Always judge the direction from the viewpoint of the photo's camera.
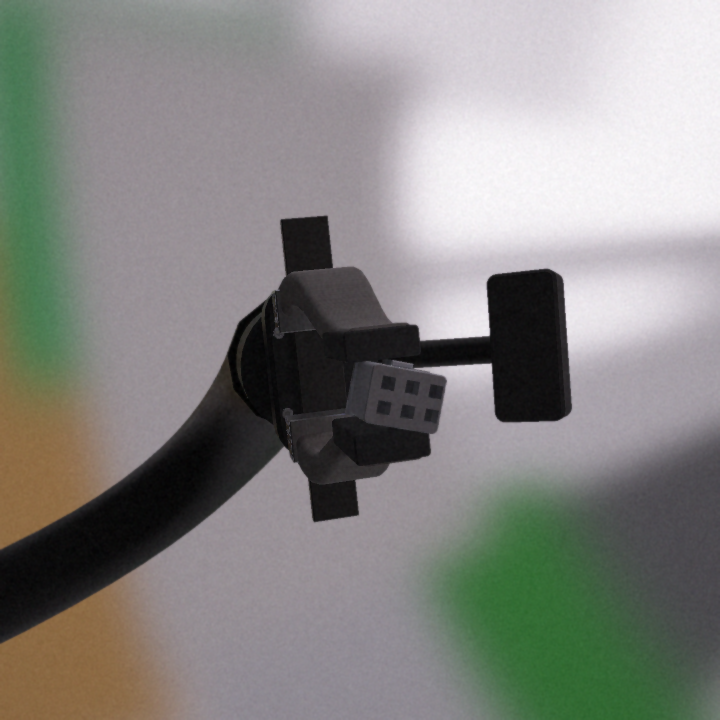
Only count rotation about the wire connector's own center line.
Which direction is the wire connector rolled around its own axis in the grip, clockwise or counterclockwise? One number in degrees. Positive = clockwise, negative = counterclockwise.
17
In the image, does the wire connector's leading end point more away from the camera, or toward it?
Toward
